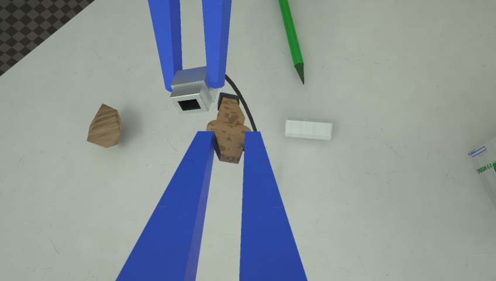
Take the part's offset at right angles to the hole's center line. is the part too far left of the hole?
no

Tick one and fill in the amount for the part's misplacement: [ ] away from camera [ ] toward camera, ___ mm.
Toward camera, 20.4 mm

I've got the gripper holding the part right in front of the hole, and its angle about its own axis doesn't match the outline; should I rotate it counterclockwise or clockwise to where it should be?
Rotate it 29° counterclockwise.

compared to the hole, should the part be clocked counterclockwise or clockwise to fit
counterclockwise

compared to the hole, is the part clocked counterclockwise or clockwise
clockwise

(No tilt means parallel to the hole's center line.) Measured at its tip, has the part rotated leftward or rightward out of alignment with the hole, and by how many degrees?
Leftward, 5°

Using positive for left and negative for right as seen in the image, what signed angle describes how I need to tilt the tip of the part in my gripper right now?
-5°

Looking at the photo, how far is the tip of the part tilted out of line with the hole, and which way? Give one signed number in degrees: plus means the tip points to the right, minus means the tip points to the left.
-5°

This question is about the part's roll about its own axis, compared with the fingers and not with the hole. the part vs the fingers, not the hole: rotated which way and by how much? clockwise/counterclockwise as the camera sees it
clockwise, 14°

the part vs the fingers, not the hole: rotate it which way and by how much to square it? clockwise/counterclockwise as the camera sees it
counterclockwise, 14°

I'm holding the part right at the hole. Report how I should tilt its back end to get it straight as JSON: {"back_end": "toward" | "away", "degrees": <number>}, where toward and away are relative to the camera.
{"back_end": "away", "degrees": 20}
